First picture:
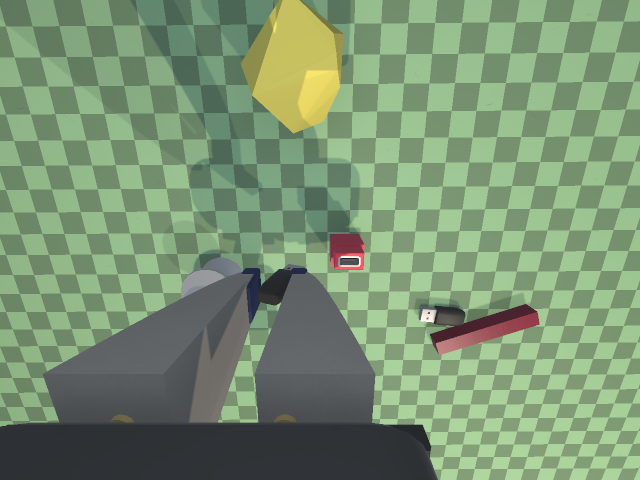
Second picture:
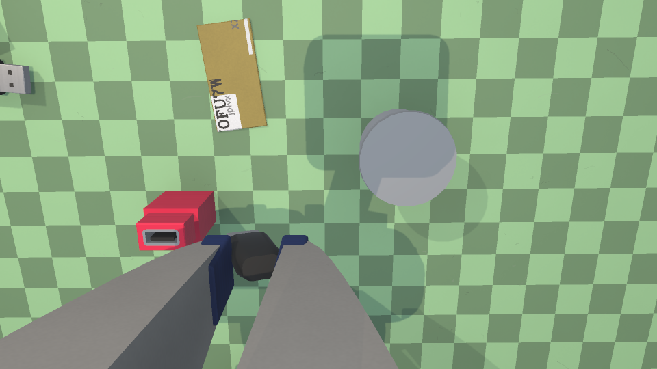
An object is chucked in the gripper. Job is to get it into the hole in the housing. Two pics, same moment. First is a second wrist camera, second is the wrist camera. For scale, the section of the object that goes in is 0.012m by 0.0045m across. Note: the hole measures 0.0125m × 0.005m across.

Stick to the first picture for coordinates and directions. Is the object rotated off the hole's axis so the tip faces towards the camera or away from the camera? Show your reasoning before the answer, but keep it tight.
Tip at (296, 268)
30 mm back along its center line: (273, 292)
If it were straight, that would be at (292, 289)
The difference has a component of 3.8 px away from the camera
At about 1.69 px/mm, that's 3.8 / 1.69 = 2.2 mm
Its tail end leans asin(2.2 / 30) = 4° that way, so its tip points towards the camera
So: towards
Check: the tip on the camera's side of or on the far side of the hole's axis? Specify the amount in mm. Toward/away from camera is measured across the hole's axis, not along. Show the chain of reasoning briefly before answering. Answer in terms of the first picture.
The first picture: tip at (296, 268), hole at (349, 261)
The second picture: tip at (242, 236), hole at (161, 237)
Let g be the gap along the axis, d the offset away from the first picture's camera, and s the offset to the right in the first picture
s ≈ -34.1 mm
In the first picture it looks -5.2 mm out along the axis: 0.37 g + 0.9 d + 0.24 s = -5.2
In the second picture it looks -19.7 mm out along the axis: 0.5 g - 0.59 d + 0.63 s = -19.7
Solving: g = 5.0 mm, d = 1.2 mm
So: far side, 1.2 mm
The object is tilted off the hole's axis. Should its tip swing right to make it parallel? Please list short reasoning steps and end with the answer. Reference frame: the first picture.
Tip at (296, 268)
30 mm back along its center line: (273, 292)
If it were straight, that would be at (292, 289)
The difference has a component of 19.8 px left
At about 1.86 px/mm, that's 19.8 / 1.86 = 10.6 mm
Its tail end leans asin(10.6 / 30) = 21° that way, so its tip points right
So: no
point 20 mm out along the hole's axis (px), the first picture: (352, 273)
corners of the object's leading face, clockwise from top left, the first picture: (288, 263), (305, 266), (305, 272), (288, 269)
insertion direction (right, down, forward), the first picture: [0.00, -0.28, 0.96]
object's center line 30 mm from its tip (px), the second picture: (258, 261)
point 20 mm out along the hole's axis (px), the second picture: (140, 258)
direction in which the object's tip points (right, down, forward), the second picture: [-0.35, -0.18, 0.92]
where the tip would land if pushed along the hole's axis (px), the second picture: (245, 231)
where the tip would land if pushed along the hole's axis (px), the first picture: (297, 265)
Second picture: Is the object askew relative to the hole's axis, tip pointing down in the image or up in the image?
down
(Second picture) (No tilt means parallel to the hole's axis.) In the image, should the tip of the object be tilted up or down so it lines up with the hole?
up
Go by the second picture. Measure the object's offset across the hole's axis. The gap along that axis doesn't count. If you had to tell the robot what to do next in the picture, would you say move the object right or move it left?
I'd say move it left.
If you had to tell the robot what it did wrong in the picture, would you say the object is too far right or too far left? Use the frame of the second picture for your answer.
I'd say it's too far right.
